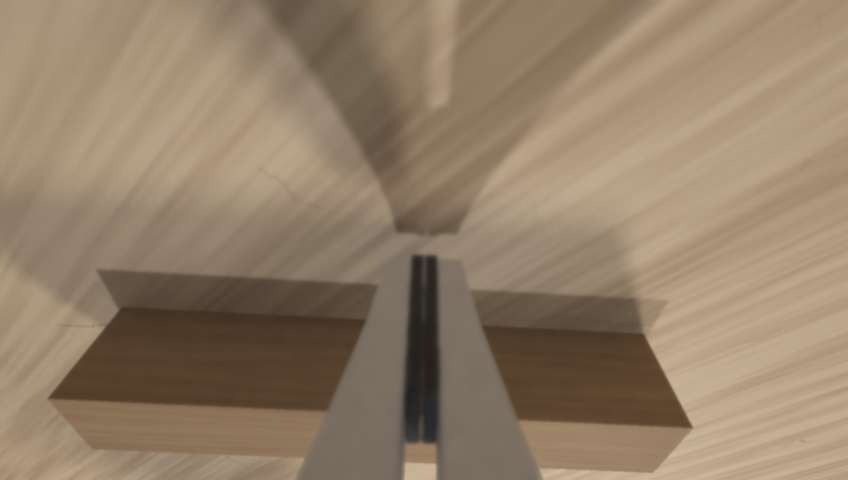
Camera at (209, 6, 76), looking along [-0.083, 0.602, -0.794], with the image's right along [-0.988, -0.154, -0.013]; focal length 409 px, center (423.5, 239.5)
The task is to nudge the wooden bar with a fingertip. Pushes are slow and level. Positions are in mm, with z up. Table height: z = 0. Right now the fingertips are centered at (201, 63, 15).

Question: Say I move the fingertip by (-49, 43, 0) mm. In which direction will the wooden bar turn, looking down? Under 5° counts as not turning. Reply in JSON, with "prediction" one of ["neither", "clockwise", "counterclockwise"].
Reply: {"prediction": "clockwise"}

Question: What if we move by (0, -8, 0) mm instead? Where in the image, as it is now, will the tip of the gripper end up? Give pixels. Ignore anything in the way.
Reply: (430, 252)
